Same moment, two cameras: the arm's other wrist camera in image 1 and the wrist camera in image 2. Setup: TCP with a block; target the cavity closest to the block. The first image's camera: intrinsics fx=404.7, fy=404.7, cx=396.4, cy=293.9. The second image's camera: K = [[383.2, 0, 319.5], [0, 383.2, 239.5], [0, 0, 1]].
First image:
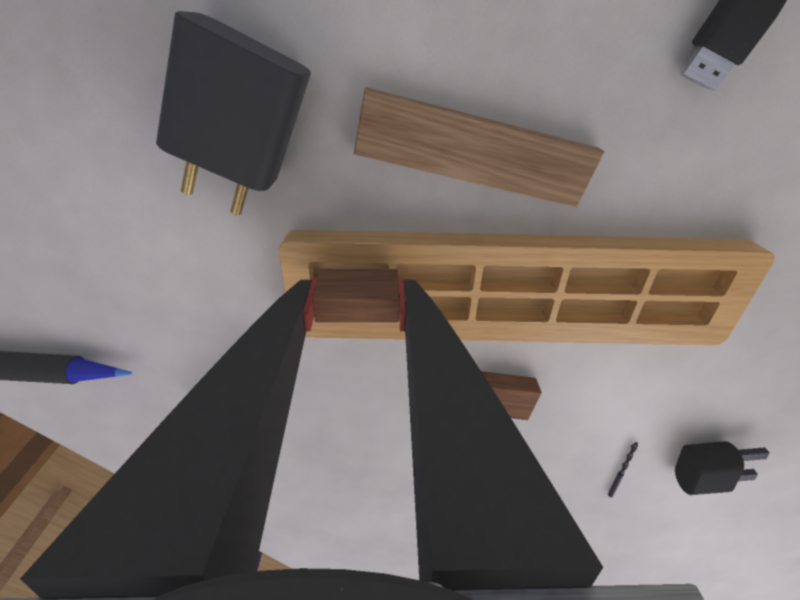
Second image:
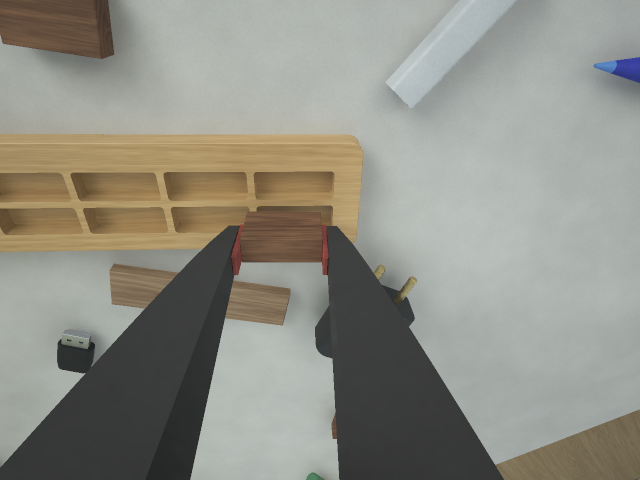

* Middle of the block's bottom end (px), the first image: (359, 280)
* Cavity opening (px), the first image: (349, 276)
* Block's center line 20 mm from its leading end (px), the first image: (356, 306)
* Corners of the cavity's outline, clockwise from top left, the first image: (307, 261), (388, 263), (388, 289), (310, 288)
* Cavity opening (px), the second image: (295, 218)
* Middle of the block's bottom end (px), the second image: (284, 222)
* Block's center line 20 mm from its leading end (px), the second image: (281, 247)
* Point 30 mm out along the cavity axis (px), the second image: (295, 256)
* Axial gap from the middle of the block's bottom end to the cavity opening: 3.4 mm
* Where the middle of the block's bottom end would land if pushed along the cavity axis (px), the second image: (284, 219)
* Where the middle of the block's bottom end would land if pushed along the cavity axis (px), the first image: (360, 276)
